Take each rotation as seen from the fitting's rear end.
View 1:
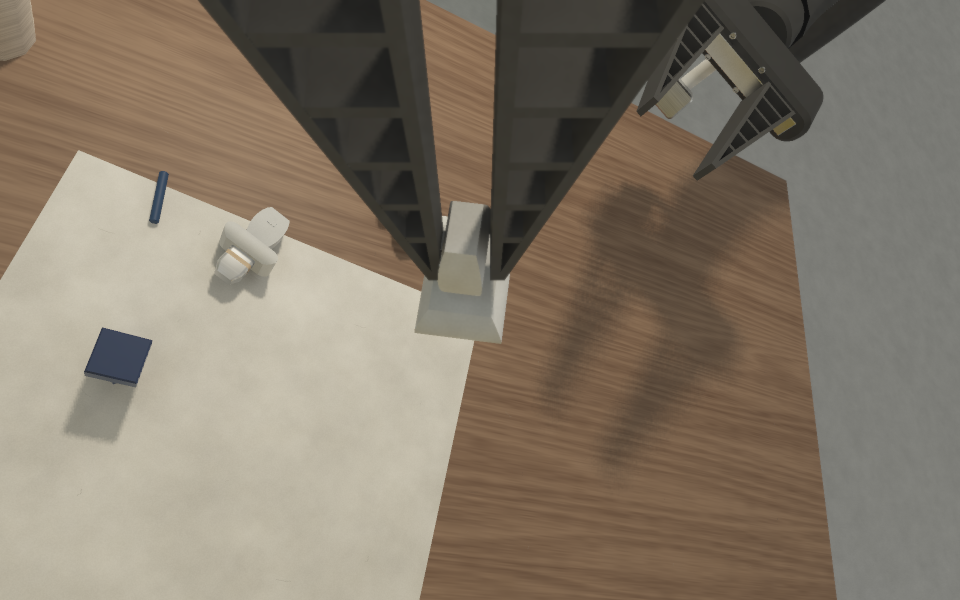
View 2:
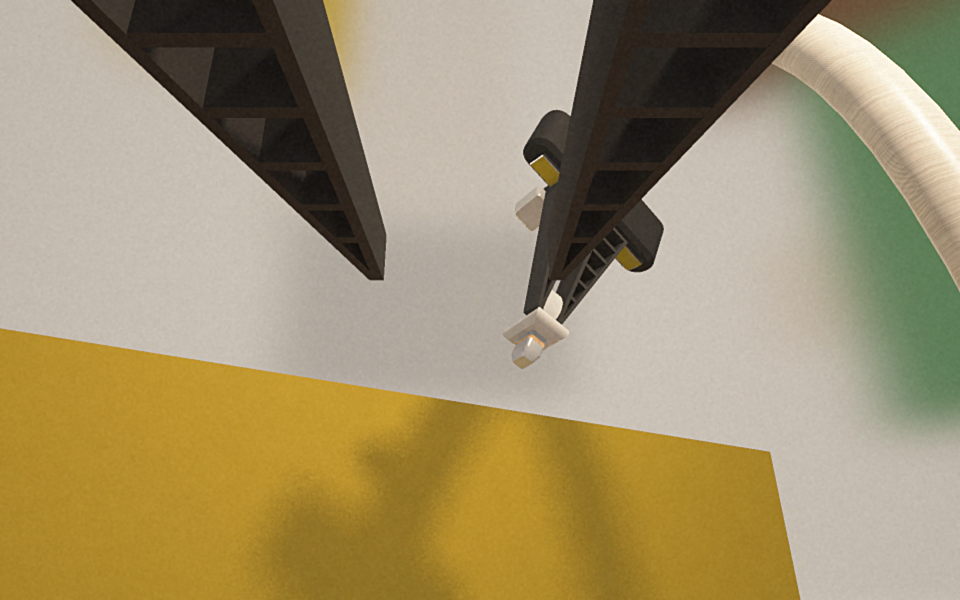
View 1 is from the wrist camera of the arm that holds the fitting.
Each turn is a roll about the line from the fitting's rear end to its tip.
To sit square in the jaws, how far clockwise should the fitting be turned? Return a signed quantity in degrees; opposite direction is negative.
-8
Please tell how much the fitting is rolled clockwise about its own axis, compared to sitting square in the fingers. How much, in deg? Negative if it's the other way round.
+8
